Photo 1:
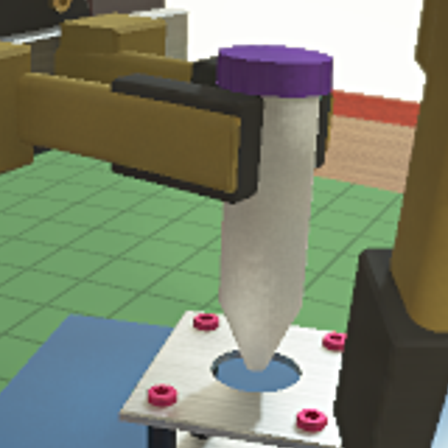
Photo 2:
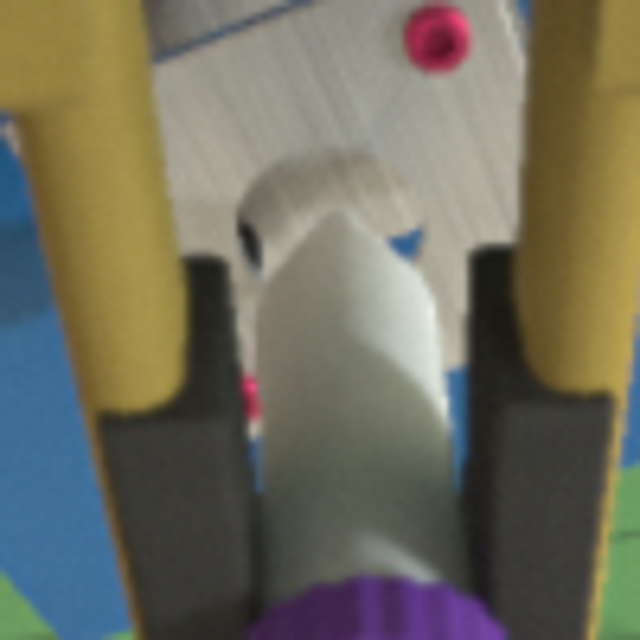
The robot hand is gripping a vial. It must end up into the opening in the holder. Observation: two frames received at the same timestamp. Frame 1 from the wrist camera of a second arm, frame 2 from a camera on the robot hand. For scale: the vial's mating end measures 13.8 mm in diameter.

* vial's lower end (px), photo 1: (256, 366)
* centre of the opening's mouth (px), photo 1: (256, 369)
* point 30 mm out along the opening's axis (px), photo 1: (267, 202)
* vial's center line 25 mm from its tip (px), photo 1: (265, 229)
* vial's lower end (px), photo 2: (338, 229)
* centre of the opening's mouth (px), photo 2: (330, 233)
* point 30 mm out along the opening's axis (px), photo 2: (348, 477)
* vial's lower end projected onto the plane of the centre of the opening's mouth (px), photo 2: (338, 228)
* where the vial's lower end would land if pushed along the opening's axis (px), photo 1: (256, 367)
